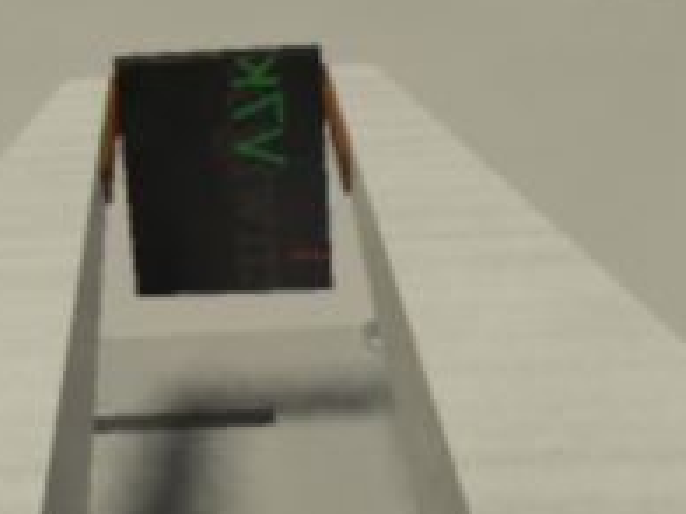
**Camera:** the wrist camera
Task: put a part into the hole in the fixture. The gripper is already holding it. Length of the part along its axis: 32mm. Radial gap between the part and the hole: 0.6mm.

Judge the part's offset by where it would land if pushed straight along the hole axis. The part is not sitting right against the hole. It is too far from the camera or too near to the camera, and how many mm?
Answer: Too near to the camera, by 3.2 mm.
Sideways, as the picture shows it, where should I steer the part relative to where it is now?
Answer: Further left
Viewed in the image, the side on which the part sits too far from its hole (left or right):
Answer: Right
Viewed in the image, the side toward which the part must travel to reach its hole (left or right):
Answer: Left
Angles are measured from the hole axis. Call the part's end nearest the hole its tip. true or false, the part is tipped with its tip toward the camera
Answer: false
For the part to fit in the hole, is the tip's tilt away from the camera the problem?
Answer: Yes
